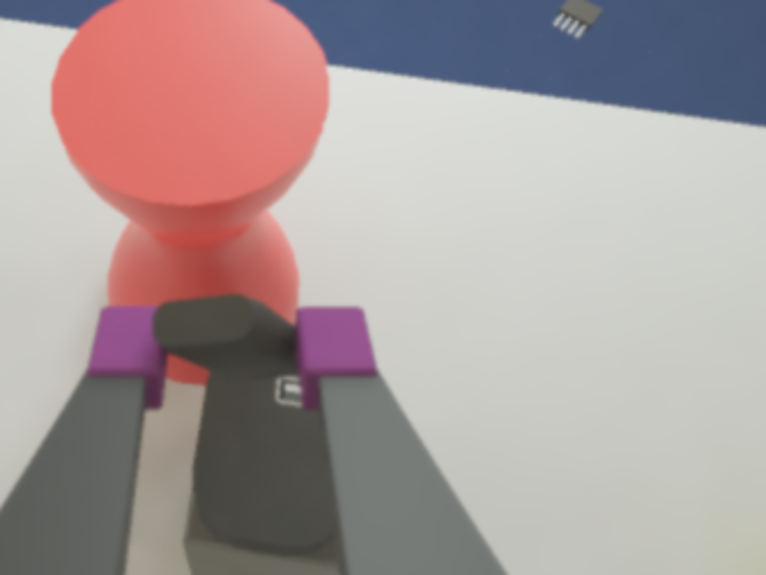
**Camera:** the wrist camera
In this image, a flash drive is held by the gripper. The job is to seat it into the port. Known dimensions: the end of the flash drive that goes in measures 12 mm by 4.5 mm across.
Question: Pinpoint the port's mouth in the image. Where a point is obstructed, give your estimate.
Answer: (305, 392)
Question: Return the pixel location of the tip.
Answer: (282, 365)
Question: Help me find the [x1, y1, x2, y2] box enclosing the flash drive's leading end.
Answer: [251, 349, 315, 380]
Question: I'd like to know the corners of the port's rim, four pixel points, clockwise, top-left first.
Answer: (280, 378), (332, 386), (331, 407), (278, 399)
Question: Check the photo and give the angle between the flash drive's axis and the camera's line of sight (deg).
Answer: 17 deg
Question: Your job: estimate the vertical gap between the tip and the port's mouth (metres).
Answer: 0.045 m
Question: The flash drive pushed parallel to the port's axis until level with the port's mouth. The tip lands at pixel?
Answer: (273, 434)
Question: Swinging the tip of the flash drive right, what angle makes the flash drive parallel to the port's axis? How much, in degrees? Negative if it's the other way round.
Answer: -16
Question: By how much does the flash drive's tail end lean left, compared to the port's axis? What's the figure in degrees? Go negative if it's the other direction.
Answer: 16
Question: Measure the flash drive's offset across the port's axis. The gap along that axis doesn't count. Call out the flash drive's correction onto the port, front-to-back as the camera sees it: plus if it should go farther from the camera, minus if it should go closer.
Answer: +11 mm
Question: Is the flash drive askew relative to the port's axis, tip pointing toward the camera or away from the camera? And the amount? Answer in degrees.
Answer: Away, 15 deg
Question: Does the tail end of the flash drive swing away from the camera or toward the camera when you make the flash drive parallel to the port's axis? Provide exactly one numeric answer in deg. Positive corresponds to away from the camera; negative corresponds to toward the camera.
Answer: 15
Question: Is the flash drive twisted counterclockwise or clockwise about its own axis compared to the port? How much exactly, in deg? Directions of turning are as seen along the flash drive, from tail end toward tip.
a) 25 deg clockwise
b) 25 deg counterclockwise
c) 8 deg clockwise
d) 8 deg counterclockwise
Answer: d
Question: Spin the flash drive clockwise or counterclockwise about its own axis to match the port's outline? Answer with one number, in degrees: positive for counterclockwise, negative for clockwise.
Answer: -8
